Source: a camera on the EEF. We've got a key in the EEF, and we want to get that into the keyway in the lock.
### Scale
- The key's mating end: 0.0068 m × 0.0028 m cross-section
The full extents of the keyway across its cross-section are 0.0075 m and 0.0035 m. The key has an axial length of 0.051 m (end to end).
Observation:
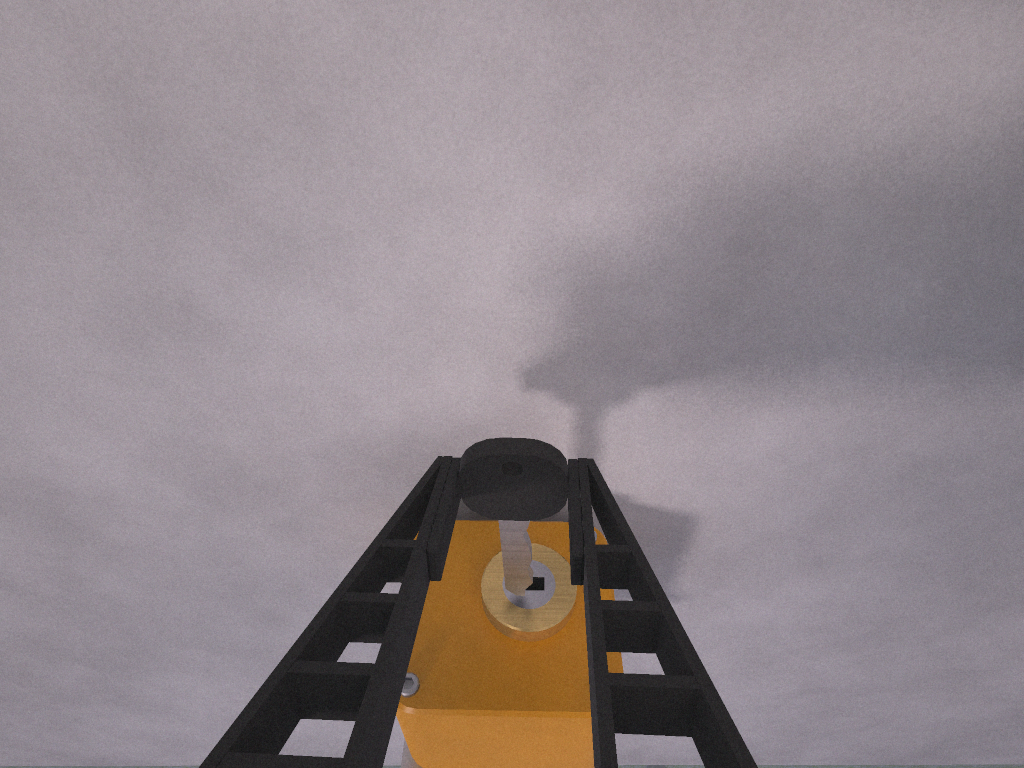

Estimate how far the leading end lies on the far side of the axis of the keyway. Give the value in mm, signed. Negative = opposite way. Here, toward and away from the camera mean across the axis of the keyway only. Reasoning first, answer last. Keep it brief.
Leading end at [520, 590], keyway at [528, 583]
Gap along the axis ≈ 3.2 mm
Pushed straight in, it lands at [520, 596]
Its miss has a component of 13.4 px nearer to the camera
Scale that way ≈ 3.93 px/mm
Offset = 13.4 / 3.93 = 3.4 mm
Answer: -3.4
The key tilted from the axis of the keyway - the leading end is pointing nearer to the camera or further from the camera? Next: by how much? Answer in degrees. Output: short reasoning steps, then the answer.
If it were straight, the key would be seen about 28° from end-on
It's seen about 27° from end-on
Its tail end leans 28 - 27 = 1° nearer to the camera, so its leading end points further from the camera
Answer: Further, 1 degree
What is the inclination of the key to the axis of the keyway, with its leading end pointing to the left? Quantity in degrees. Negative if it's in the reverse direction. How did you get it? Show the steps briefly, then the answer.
Leading end at [520, 590]
50 mm back along its center line: [511, 450]
If it were straight, that would be at [524, 448]
The difference has a component of 12.8 px to the left
At about 5.73 px/mm, that's 12.8 / 5.73 = 2.2 mm
Its tail end leans asin(2.2 / 50) = 3° that way, so its leading end points to the right
Answer: -3
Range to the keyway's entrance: 14.8 cm
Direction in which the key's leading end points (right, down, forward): [0.04, 0.73, 0.68]
